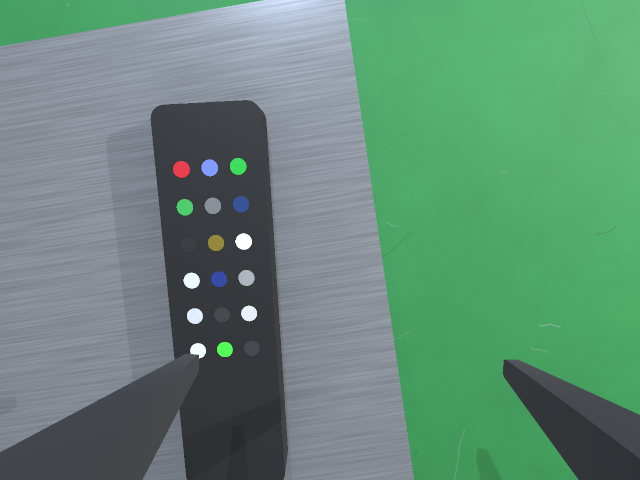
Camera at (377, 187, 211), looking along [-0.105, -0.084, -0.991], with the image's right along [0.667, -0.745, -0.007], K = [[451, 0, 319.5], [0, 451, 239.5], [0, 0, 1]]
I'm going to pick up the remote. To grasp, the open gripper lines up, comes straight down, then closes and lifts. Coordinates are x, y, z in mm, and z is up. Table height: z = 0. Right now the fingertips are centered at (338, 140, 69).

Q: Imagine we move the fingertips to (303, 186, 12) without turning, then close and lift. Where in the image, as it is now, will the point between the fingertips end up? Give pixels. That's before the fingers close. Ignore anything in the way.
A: (217, 303)

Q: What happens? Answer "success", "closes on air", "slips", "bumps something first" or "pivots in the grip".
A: success

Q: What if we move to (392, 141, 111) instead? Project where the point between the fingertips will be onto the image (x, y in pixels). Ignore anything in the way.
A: (522, 266)

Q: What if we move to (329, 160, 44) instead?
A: (293, 321)
